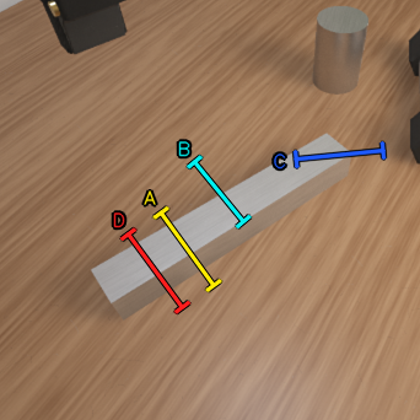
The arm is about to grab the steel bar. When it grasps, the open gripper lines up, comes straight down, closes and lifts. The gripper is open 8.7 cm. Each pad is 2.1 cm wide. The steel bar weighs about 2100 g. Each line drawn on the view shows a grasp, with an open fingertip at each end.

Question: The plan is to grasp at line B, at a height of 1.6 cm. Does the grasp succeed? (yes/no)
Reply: no
